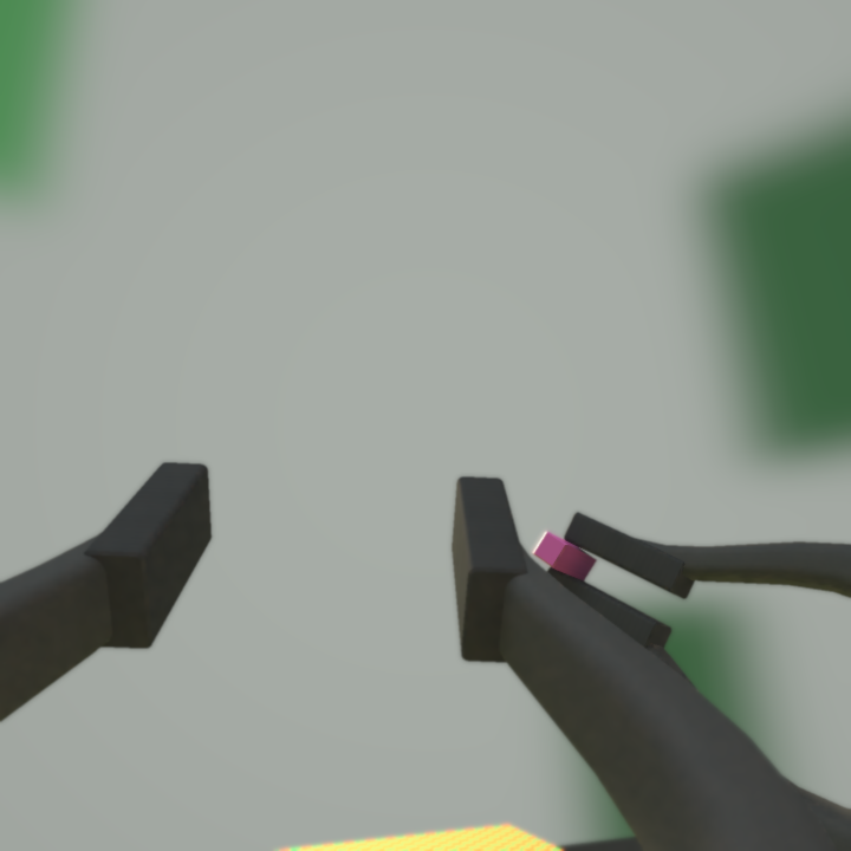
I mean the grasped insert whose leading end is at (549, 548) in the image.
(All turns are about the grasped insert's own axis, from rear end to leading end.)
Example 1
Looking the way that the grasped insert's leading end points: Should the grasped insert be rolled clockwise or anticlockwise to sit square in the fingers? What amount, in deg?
Clockwise, 7 degrees

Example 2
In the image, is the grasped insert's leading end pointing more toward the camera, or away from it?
Toward
